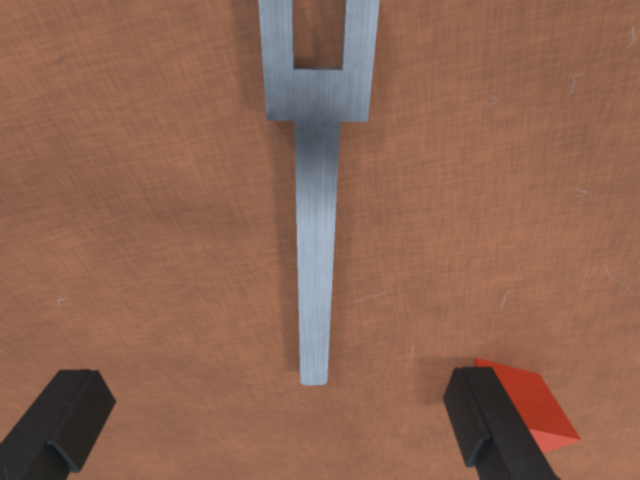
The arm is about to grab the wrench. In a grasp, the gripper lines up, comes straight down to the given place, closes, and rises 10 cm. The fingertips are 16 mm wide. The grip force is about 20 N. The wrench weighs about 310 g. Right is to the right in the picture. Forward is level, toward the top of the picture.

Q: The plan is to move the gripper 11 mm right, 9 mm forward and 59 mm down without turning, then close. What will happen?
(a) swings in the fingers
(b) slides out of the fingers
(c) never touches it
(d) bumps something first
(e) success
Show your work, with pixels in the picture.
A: Open fingertips: (195, 247) and (431, 248)
Their height above the table: 17 mm
Way in: clear.
Between the pads: nothing. They close 7 mm short of it.
Answer: c
